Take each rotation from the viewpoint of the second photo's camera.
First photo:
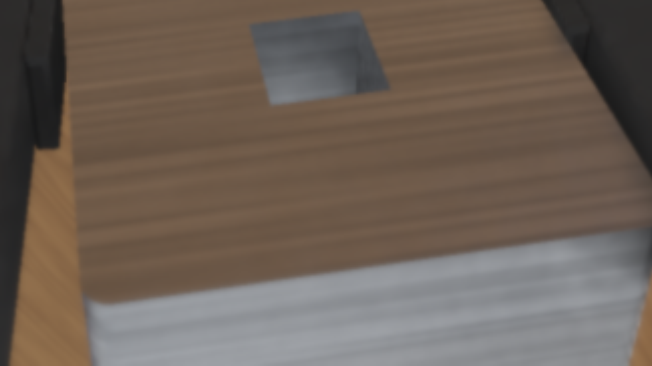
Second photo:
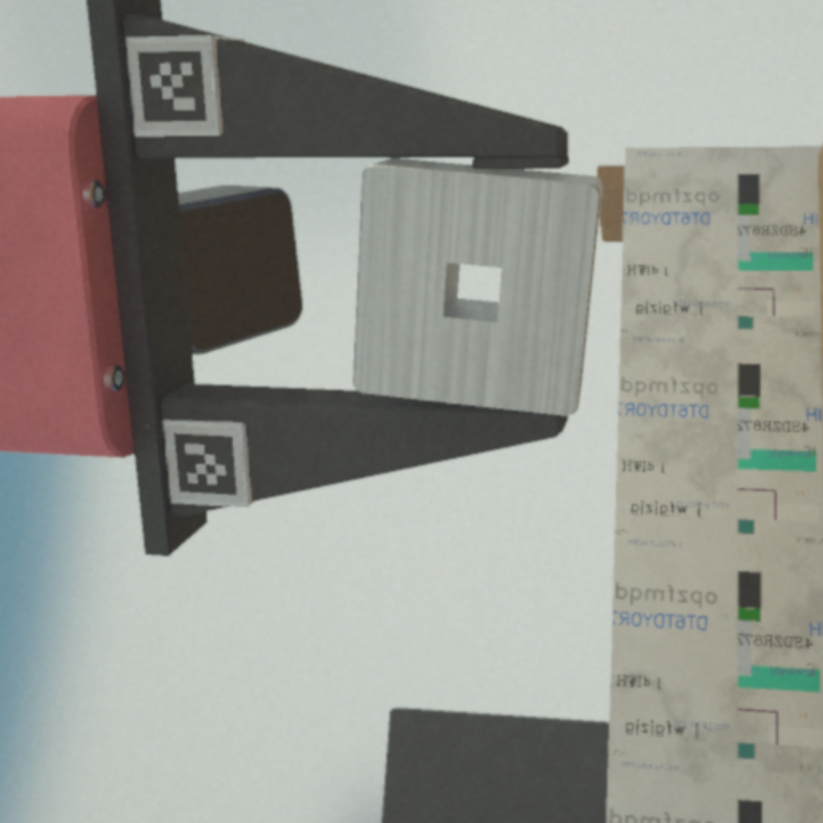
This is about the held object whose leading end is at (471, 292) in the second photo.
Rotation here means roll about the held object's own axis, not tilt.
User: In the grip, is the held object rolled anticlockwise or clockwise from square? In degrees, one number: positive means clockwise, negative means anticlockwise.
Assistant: 5.4
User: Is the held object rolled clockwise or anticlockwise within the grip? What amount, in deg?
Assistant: Clockwise, 5.4 deg
